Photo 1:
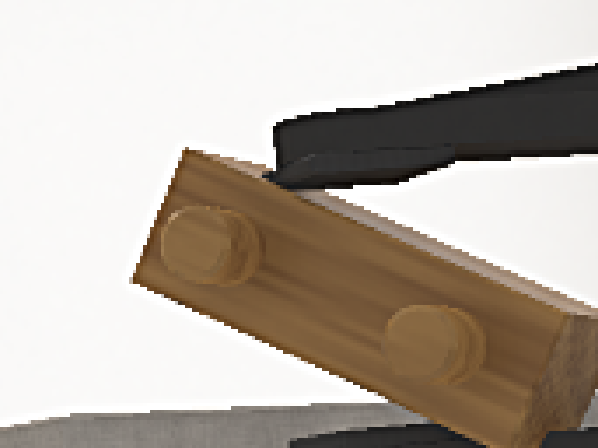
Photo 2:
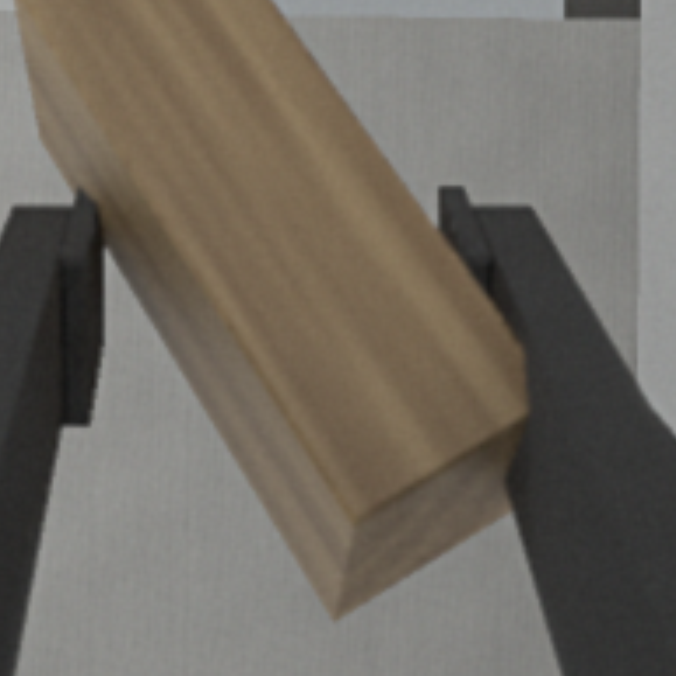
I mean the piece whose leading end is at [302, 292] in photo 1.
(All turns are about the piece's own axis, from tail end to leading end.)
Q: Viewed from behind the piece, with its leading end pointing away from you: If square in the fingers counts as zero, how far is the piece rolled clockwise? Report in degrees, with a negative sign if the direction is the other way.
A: -30.8
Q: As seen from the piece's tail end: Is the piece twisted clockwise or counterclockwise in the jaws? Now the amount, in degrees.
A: Counterclockwise, 30.8°
